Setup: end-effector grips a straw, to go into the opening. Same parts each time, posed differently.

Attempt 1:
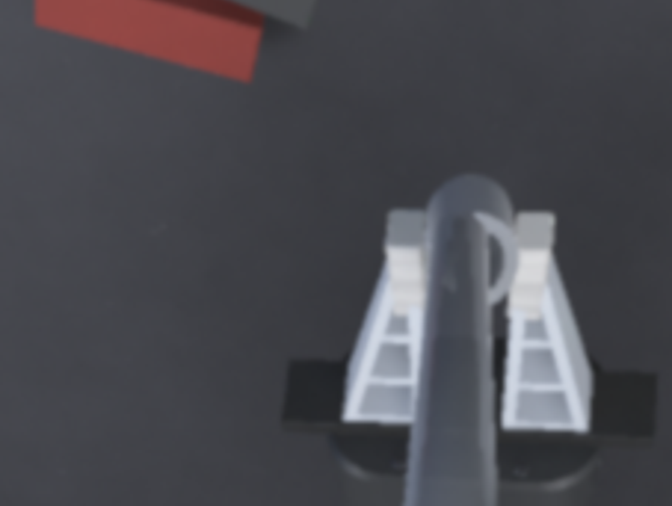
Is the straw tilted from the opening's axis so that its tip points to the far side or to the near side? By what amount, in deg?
0°
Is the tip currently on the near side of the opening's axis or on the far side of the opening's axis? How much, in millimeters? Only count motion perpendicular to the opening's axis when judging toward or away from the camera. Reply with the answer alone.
Near side, 9.9 mm
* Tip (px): (458, 240)
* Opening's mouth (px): (471, 262)

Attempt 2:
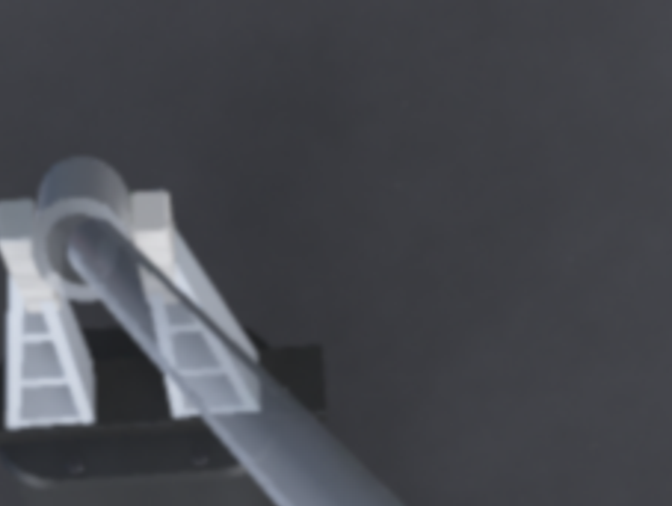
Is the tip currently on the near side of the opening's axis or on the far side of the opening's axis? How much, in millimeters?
Near side, 4.8 mm
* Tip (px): (96, 248)
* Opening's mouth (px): (81, 250)

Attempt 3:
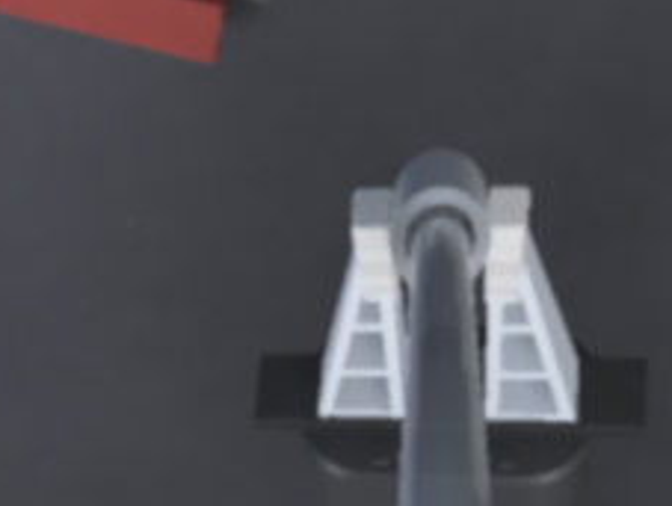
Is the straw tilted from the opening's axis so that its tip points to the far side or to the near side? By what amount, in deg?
0°
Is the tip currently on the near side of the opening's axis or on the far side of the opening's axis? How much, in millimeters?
0.0 mm
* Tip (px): (440, 247)
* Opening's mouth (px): (440, 240)

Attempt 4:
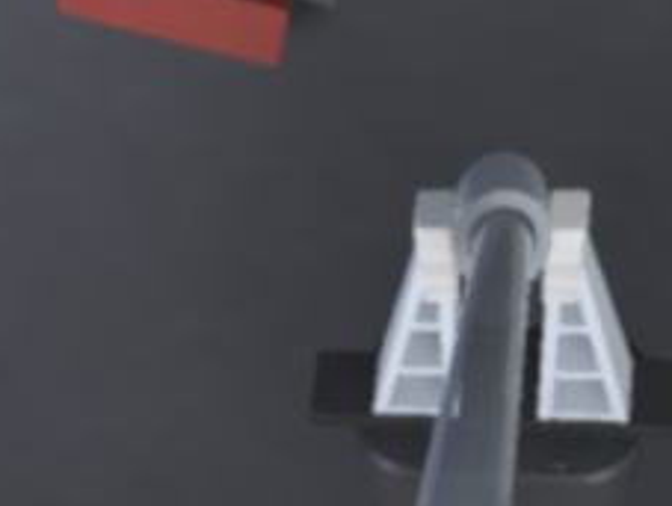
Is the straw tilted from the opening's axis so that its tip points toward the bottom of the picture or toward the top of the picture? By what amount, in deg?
0°
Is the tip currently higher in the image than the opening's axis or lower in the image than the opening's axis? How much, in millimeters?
Higher, 2.2 mm
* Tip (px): (502, 246)
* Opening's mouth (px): (502, 242)

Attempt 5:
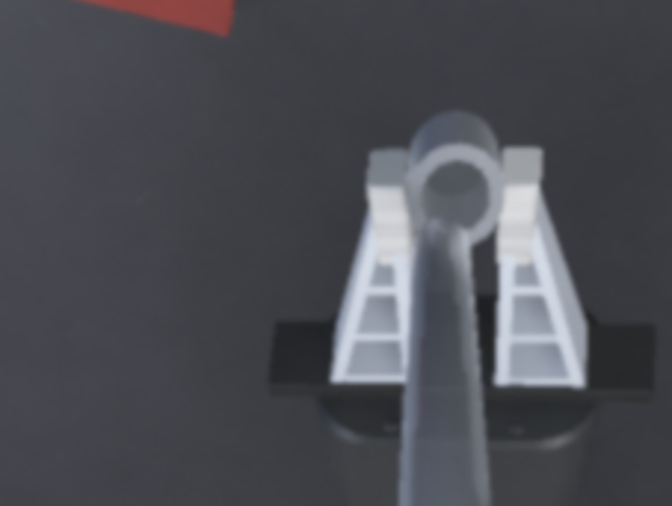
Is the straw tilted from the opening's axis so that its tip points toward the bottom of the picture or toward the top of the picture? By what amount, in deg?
0°
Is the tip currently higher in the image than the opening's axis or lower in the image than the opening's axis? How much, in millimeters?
Lower, 5.4 mm
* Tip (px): (440, 247)
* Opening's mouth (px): (455, 197)
